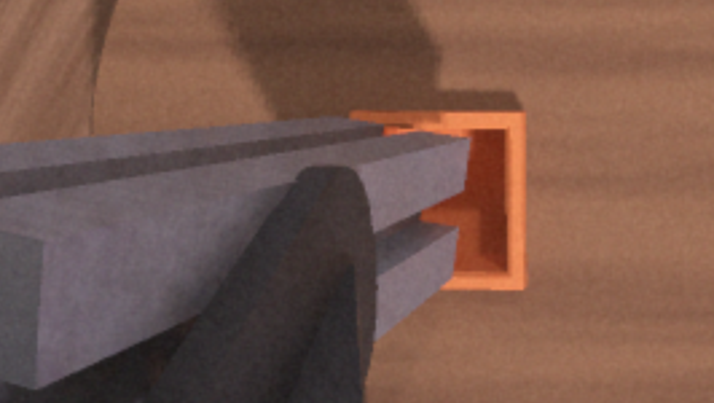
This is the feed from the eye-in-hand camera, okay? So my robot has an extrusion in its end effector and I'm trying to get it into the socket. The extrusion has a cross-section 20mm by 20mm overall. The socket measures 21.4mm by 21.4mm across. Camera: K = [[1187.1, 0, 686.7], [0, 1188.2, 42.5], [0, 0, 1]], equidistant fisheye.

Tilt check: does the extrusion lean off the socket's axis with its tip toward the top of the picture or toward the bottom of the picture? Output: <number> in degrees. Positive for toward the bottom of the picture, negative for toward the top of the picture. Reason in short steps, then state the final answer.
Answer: Tip at (392, 197)
50 mm back along its center line: (272, 242)
If it were straight, that would be at (272, 242)
The difference has a component of 0.0 px toward the top of the picture
At about 9.89 px/mm, that's 0.0 / 9.89 = 0.0 mm
Its tail end leans asin(0.0 / 50) = 0° that way
So: 0
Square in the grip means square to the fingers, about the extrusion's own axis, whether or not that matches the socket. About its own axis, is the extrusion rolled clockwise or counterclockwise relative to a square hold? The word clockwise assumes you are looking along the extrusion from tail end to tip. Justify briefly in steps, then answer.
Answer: Across its tip, its midline runs from (384, 266) to (401, 127)
Square in the fingers, that would run from (393, 267) to (392, 126)
So it's rolled about 8° clockwise
So: Clockwise
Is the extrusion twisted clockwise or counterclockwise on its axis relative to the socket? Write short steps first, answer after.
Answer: Across its tip, its midline runs from (384, 266) to (401, 127)
Matched to the socket, that would run from (393, 267) to (392, 126)
So it's rolled about 8° clockwise
So: Clockwise
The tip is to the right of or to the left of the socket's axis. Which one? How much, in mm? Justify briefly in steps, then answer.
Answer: Tip at (392, 197), socket at (435, 200)
Gap along the axis ≈ 10.1 mm
Pushed straight in, it lands at (409, 191)
Its miss has a component of 25.9 px left
Scale that way ≈ 6.5 px/mm
Offset = 25.9 / 6.5 = 4.0 mm
So: 4.0 mm left
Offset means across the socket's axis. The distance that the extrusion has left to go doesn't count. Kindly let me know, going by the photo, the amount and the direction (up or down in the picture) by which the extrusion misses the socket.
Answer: Up, 1.4 mm
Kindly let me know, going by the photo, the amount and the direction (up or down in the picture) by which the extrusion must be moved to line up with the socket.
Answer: Down, 1.4 mm
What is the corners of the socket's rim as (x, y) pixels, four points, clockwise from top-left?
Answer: (365, 128), (505, 129), (506, 273), (367, 269)
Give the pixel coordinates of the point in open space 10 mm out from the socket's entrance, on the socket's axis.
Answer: (420, 207)
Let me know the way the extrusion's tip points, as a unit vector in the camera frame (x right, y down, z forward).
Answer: [0.00, 0.03, 1.00]
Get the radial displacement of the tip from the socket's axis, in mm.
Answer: 4.2
